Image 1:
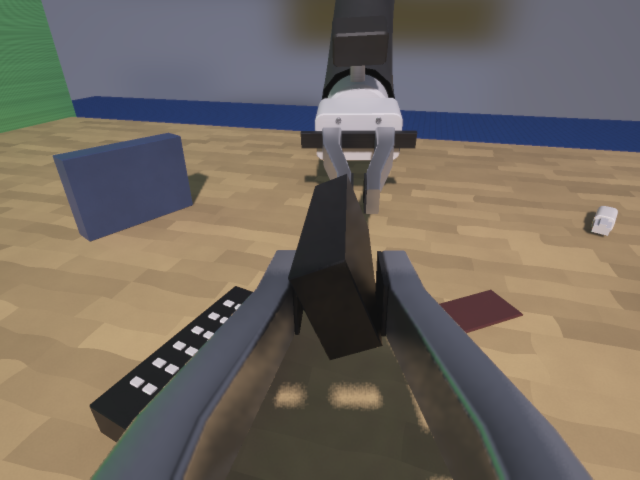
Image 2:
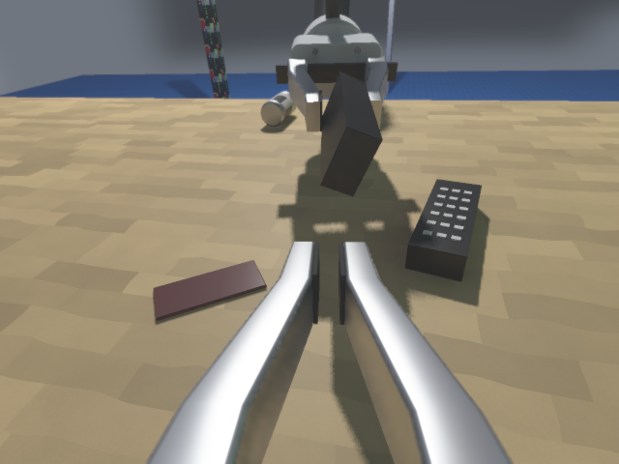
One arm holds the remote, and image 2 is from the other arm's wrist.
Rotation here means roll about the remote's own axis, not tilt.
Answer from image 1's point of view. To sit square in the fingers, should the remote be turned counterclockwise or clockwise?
Clockwise

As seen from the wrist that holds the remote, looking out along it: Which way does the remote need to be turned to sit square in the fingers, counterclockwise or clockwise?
Clockwise

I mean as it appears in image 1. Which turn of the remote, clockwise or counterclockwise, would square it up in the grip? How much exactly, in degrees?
Clockwise, 21.7°

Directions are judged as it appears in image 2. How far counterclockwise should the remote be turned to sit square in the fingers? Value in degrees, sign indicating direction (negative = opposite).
+21.7
